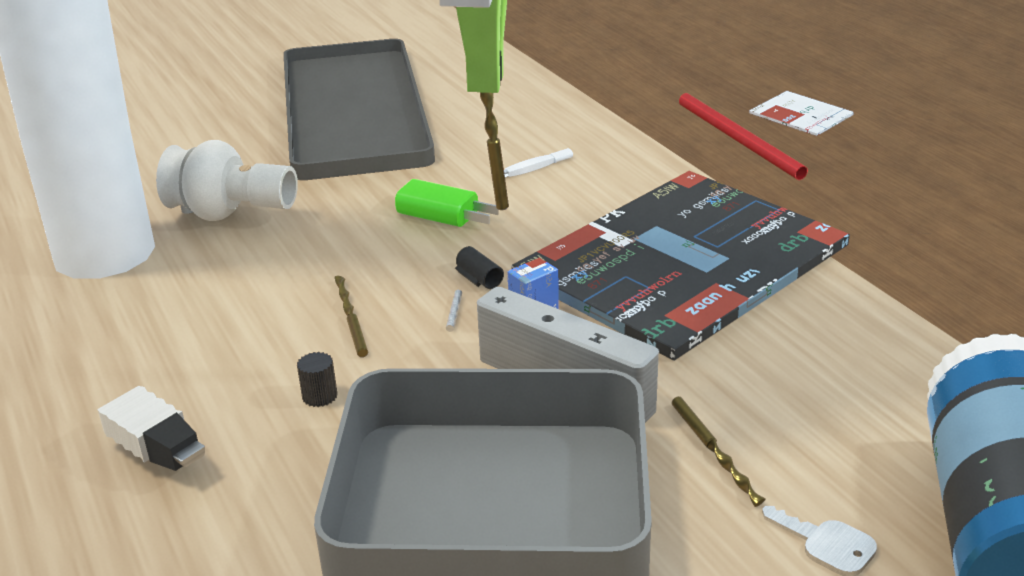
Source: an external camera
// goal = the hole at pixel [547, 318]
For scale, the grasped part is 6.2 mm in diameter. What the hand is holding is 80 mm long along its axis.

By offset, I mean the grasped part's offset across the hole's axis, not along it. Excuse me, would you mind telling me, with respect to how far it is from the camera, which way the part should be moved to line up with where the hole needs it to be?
Nearer the camera

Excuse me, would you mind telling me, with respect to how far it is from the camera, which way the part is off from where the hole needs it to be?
Too far from the camera

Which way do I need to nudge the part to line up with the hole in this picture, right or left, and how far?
Right, 21 mm

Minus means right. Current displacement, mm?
21 mm

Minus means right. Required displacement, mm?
-21 mm

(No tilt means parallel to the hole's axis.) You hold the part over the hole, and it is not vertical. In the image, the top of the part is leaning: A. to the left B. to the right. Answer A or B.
A

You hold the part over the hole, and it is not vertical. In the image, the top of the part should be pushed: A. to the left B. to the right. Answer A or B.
B

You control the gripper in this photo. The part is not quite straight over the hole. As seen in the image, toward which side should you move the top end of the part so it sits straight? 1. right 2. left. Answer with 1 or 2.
1
